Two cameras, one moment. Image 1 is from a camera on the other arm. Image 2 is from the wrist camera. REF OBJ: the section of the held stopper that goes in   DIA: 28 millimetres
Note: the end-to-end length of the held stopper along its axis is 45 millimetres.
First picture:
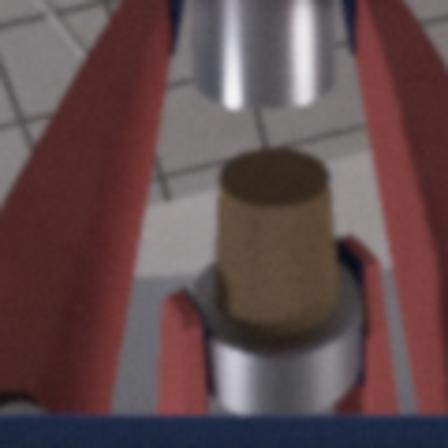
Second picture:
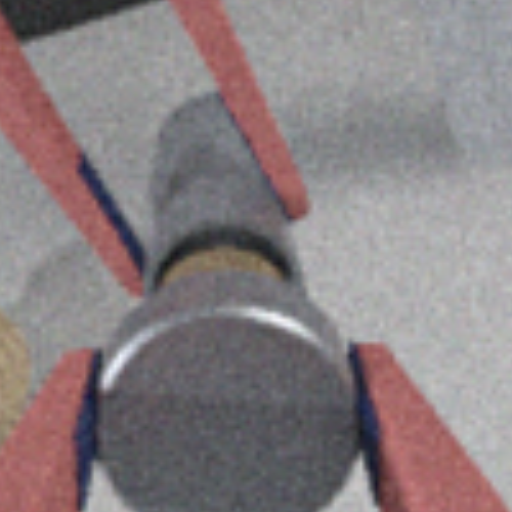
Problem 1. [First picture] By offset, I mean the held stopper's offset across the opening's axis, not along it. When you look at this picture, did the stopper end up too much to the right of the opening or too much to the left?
right

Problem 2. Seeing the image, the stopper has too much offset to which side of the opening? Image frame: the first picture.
The right

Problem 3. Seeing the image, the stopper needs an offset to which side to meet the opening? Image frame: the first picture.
The left

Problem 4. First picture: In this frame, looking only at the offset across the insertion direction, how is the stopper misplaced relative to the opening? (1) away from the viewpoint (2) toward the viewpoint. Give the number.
2
